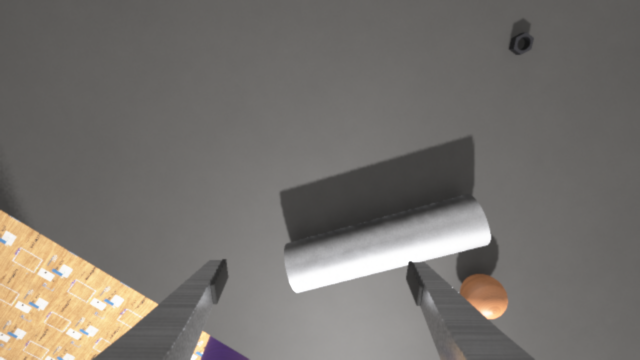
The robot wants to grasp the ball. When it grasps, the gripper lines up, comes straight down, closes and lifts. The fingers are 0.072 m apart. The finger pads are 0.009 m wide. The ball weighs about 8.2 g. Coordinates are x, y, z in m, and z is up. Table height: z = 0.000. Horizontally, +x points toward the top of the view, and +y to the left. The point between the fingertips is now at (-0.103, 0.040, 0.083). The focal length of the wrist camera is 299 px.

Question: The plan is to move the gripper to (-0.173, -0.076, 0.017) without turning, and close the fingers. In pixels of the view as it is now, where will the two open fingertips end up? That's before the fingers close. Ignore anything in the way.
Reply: (434, 290) and (538, 291)

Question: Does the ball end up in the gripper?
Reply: Yes
